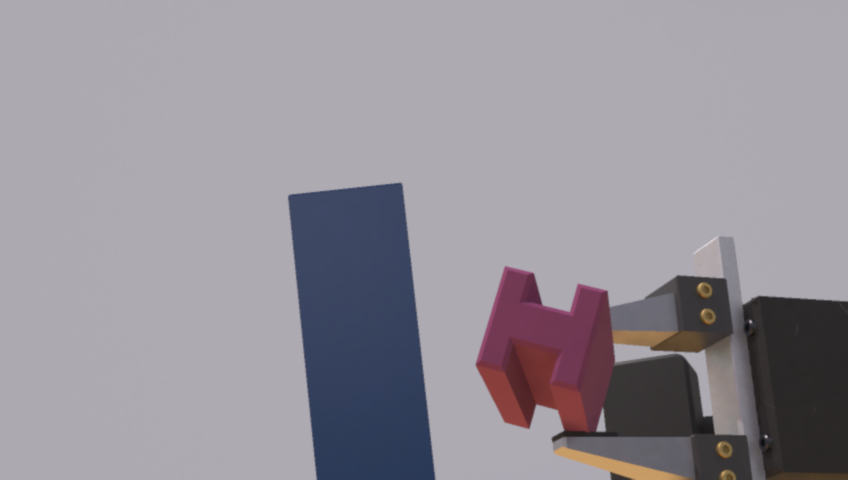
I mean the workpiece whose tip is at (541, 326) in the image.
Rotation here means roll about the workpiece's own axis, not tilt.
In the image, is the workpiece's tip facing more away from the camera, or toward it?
Toward
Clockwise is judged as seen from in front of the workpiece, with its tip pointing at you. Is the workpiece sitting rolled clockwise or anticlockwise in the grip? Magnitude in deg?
Clockwise, 20 degrees
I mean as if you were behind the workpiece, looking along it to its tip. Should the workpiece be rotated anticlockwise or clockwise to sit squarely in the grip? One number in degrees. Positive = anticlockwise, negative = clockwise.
-20
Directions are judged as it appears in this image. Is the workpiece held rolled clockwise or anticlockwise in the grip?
Clockwise
